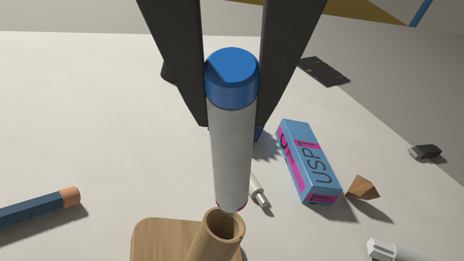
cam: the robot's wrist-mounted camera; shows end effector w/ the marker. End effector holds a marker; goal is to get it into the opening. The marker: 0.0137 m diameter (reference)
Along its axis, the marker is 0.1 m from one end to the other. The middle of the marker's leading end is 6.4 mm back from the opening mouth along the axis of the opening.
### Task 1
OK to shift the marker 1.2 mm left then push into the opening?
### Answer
Not yet. Tilt the marker's top 10° right and 26° away from the camera, pivoting on its leading end. Then make that move, and guide it straight in.
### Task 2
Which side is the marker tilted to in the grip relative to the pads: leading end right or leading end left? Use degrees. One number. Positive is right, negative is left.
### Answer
0
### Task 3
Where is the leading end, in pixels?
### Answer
[231, 216]
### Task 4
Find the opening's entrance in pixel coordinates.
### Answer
[224, 223]
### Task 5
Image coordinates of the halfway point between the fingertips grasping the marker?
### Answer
[231, 122]
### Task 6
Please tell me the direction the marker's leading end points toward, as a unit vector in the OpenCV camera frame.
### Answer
[0.00, 0.55, 0.83]
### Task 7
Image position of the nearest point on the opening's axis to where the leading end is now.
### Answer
[229, 215]
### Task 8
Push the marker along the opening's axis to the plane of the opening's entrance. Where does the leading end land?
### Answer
[227, 225]
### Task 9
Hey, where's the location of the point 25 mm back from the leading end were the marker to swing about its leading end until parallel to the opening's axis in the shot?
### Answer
[250, 178]
